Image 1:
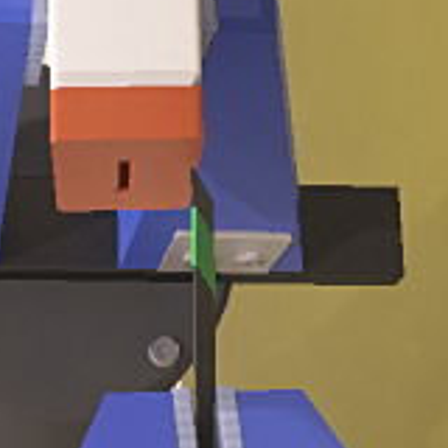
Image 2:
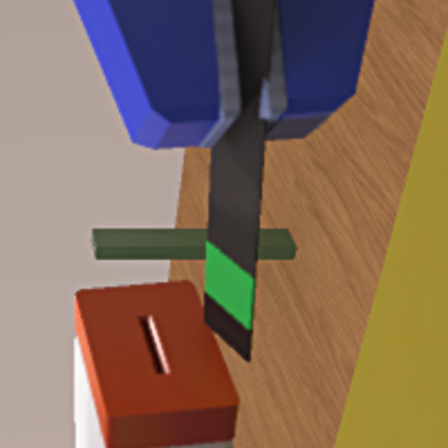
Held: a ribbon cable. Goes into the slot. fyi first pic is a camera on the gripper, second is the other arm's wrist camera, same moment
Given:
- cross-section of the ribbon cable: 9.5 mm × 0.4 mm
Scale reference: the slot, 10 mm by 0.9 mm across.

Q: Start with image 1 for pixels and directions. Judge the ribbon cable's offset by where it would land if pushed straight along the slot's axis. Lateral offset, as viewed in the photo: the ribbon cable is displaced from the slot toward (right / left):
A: Right

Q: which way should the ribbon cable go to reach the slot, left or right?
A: left

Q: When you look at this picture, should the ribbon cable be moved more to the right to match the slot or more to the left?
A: left

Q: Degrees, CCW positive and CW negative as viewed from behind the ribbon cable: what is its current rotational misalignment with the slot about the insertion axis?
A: 16°

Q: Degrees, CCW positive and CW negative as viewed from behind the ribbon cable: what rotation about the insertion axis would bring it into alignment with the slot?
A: -16°

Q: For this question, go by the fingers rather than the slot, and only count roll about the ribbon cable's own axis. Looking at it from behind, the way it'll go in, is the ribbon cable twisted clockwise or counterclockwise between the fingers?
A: counterclockwise

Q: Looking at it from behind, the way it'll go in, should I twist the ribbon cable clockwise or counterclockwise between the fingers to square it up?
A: clockwise

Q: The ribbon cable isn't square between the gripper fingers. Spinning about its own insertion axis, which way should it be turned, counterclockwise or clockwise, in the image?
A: clockwise

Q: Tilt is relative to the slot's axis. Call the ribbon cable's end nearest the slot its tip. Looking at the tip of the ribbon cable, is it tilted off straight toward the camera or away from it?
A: Away

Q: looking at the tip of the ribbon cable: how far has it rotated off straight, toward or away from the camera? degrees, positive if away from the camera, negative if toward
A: +5°

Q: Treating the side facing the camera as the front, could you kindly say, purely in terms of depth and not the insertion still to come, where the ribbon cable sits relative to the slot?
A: Behind it

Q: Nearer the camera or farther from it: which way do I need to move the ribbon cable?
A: Nearer the camera.

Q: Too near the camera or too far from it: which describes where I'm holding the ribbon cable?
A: Too far from it.
